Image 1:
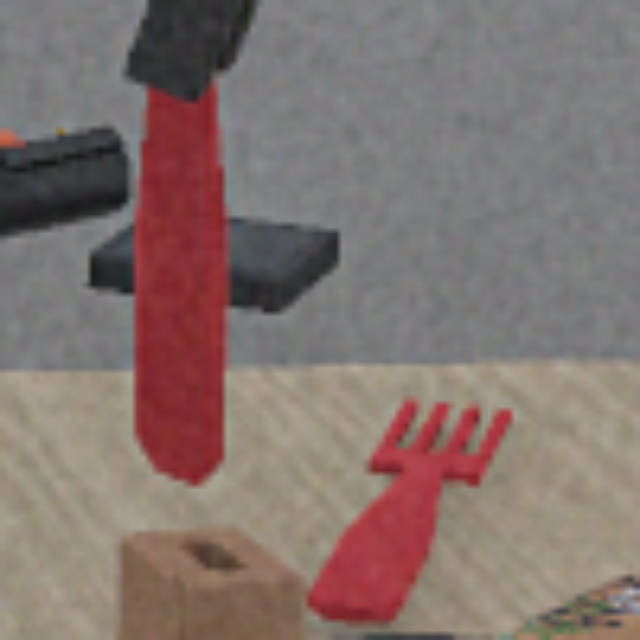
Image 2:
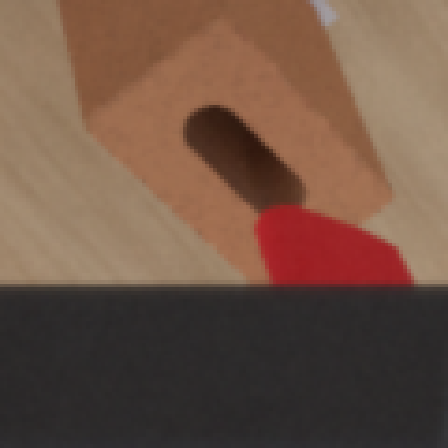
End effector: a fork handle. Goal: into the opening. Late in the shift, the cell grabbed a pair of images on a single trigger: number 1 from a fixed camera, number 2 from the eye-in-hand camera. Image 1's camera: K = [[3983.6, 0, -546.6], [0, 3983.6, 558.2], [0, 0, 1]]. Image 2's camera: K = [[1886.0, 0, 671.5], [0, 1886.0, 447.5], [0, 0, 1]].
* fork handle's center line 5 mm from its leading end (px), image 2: [331, 251]
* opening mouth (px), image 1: [212, 555]
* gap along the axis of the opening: 10.1 mm

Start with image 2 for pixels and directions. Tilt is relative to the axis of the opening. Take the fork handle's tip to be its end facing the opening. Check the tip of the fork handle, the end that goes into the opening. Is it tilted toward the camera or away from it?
Away from it

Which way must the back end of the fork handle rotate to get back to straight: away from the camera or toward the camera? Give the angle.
Away from the camera, 10°

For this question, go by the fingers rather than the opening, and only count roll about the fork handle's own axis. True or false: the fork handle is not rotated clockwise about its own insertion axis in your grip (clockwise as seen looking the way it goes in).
False
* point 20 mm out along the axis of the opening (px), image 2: [285, 286]
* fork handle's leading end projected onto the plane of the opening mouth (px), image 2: [301, 169]
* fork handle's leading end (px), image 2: [322, 228]
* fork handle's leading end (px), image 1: [179, 474]
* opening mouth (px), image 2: [246, 164]
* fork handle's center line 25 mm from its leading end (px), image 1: [180, 298]

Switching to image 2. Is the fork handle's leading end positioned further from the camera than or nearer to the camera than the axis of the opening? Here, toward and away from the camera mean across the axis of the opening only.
further

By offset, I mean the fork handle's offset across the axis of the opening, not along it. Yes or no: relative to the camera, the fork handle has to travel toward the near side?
Yes
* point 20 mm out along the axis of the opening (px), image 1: [217, 407]
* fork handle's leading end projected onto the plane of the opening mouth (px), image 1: [176, 549]

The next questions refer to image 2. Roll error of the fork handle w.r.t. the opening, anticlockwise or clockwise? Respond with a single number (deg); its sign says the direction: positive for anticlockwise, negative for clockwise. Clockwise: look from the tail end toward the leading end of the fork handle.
28

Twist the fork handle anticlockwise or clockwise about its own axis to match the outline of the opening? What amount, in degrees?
clockwise, 28°

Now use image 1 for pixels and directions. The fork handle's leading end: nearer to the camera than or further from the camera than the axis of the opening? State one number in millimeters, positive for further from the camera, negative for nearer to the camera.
2.7

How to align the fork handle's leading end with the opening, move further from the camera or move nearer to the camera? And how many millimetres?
nearer, 2.7 mm
